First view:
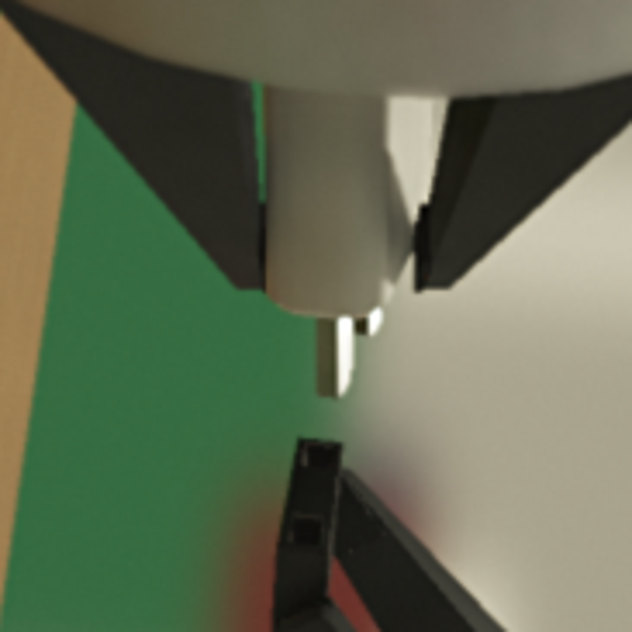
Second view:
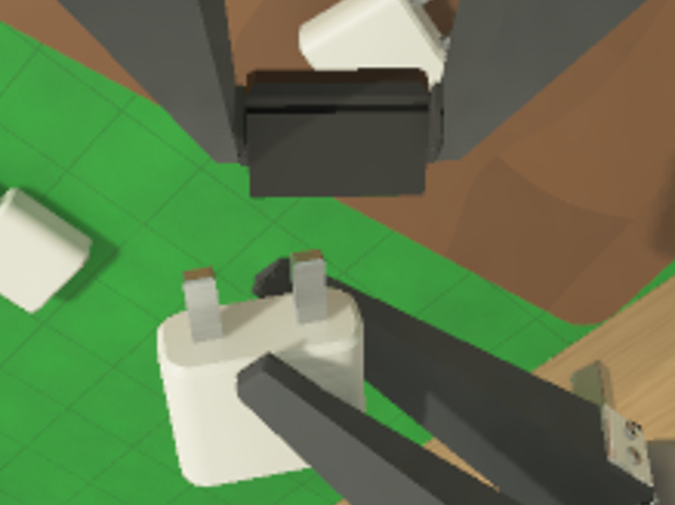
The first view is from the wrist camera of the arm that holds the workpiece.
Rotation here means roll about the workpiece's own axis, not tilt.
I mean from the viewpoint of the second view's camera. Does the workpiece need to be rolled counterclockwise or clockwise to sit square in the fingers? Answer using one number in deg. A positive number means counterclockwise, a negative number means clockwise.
-16
